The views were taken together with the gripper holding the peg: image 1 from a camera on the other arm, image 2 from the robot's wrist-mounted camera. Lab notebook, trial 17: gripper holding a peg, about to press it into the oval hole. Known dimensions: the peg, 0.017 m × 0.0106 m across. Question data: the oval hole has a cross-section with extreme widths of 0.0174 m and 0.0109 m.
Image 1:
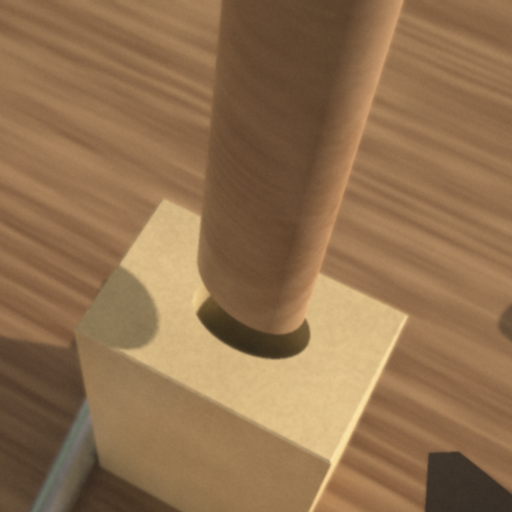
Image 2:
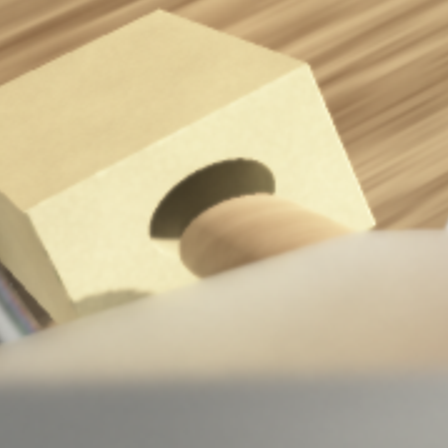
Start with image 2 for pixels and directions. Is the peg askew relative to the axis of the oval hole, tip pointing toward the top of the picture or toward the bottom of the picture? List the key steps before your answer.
Tip at [247, 238]
10 mm back along its center line: [278, 256]
If it were straight, that would be at [278, 259]
The difference has a component of 2.7 px toward the top of the picture
At about 8.42 px/mm, that's 2.7 / 8.42 = 0.3 mm
Its tail end leans asin(0.3 / 10) = 2° that way, so its tip points toward the bottom of the picture
Answer: down
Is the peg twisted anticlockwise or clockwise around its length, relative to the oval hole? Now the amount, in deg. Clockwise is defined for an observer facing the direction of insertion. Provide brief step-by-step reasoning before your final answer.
Across its tip, its midline runs from [243, 196] to [251, 280]
Matched to the oval hole, that would run from [230, 201] to [264, 275]
So it's rolled about 19° clockwise
Answer: clockwise, 19 degrees
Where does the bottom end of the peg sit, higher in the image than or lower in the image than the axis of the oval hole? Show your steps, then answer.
Tip at [247, 238], oval hole at [213, 207]
Gap along the axis ≈ 11.7 mm
Pushed straight in, it lands at [214, 216]
Its miss has a component of 9.3 px toward the bottom of the picture
Scale that way ≈ 7.69 px/mm
Offset = 9.3 / 7.69 = 1.2 mm
Answer: lower
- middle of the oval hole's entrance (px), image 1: [251, 316]
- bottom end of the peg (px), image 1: [251, 282]
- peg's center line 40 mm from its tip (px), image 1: [291, 75]
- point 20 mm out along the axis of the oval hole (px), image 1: [263, 244]
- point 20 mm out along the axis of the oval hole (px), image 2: [272, 245]
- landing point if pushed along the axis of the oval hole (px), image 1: [244, 322]
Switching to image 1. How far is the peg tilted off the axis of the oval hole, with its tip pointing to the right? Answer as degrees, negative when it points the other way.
-1
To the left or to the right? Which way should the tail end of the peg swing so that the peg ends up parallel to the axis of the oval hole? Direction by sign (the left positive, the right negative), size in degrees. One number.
1
